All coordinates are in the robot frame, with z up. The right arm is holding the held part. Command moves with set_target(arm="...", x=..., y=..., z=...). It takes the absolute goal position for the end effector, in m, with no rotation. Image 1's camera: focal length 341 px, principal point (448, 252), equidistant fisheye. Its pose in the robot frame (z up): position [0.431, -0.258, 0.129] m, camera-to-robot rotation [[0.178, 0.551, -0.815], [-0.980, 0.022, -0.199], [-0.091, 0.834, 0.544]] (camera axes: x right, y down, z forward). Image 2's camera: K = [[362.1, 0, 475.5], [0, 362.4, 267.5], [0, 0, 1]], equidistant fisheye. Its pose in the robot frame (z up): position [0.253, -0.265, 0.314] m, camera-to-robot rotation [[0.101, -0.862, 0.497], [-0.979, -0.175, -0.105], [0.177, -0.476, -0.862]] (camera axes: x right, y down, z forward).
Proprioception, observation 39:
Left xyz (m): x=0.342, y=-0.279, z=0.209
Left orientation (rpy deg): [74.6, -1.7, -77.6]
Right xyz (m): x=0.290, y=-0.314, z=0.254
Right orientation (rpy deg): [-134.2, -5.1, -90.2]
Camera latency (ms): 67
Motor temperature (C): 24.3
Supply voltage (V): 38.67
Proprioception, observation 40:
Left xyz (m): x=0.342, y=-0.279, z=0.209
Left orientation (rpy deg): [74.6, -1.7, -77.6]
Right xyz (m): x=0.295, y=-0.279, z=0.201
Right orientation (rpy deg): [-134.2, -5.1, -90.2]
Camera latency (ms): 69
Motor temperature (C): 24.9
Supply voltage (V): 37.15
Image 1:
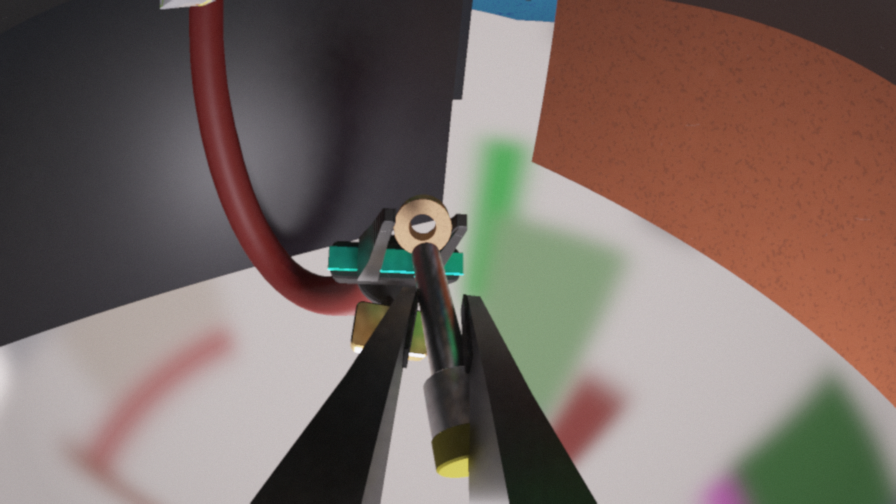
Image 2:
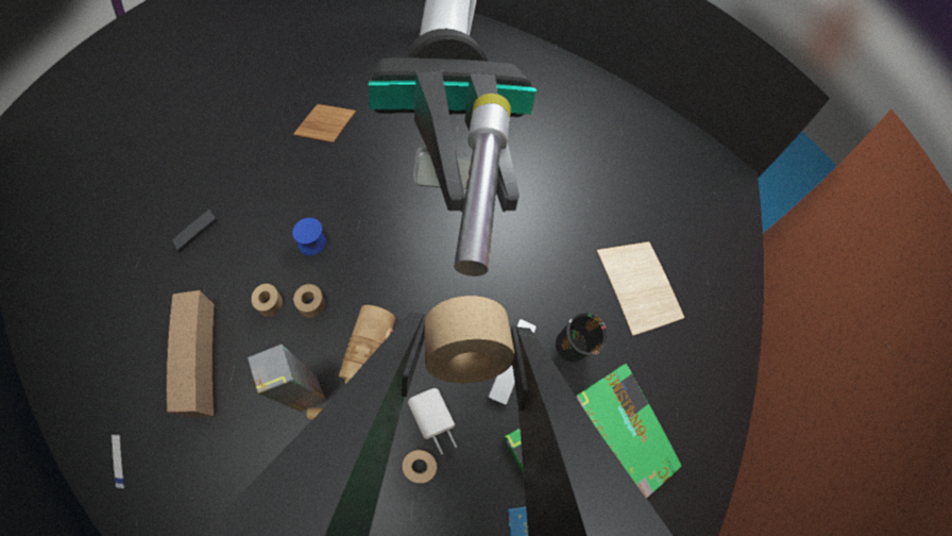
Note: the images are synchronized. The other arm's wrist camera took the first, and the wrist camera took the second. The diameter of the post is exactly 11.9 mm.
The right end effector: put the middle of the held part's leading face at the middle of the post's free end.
set_target(arm="right", x=0.314, y=-0.278, z=0.203)
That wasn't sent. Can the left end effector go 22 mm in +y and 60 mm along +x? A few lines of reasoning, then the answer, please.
Now at x=0.342, y=-0.279, z=0.209
Move by x=0.060, y=0.022, z=0.000
x: 0.342 + 0.060 = 0.402
y: -0.279 + 0.022 = -0.257
z: 0.209 + 0.000 = 0.209
So: set_target(arm="left", x=0.402, y=-0.257, z=0.209)
